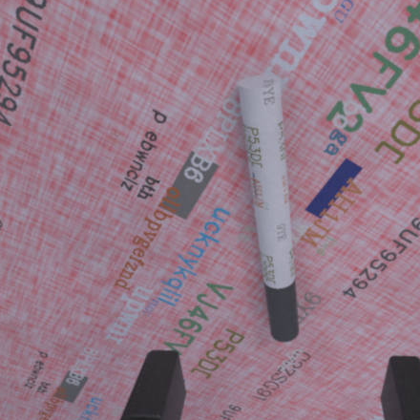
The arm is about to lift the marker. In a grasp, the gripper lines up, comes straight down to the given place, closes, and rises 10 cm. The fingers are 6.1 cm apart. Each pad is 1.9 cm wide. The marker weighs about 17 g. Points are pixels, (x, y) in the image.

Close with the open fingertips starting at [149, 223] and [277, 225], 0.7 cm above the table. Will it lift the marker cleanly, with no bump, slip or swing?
No
